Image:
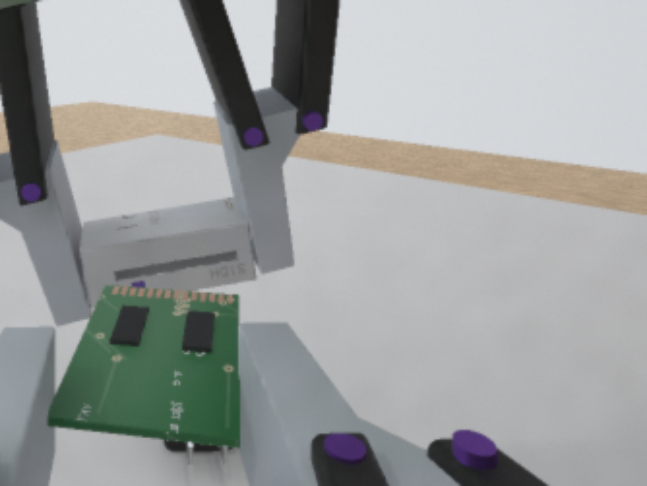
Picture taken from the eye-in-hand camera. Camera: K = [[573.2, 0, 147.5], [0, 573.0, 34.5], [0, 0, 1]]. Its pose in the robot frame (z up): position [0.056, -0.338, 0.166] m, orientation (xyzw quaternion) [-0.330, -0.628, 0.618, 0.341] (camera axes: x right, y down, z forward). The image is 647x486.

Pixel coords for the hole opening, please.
x=176, y=265
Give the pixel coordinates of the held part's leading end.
x=171, y=292
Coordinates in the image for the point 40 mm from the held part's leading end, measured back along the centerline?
x=142, y=419
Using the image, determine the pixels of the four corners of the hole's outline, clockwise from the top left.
x=114, y=271, x=236, y=251, x=237, y=260, x=115, y=280
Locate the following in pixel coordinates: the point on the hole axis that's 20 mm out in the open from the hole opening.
x=185, y=310
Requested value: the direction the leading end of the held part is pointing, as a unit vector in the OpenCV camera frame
[0.15, -0.07, 0.99]
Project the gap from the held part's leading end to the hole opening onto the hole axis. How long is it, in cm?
1.5 cm
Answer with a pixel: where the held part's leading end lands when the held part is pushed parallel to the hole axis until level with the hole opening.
x=165, y=261
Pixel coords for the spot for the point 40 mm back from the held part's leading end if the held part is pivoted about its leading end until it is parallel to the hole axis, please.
x=194, y=427
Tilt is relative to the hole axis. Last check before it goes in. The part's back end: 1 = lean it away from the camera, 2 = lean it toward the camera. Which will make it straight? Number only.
1
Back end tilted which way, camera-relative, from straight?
Toward the camera.
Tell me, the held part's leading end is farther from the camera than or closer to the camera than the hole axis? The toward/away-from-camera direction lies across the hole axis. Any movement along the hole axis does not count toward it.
Closer
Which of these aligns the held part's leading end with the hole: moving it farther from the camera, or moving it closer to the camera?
Farther
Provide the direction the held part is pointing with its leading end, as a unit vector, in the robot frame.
[-0.91, -0.42, 0.07]
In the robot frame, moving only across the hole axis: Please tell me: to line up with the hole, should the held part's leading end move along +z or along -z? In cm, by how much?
-z, 0.1 cm
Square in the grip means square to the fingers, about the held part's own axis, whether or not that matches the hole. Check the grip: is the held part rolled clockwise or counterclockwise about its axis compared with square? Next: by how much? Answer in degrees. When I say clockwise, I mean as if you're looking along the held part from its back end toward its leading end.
0°
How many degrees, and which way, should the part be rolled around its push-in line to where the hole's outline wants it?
8° counterclockwise.
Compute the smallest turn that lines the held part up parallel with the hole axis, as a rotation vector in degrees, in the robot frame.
[0, 2, 12]
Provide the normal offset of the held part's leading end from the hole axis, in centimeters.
0.3 cm
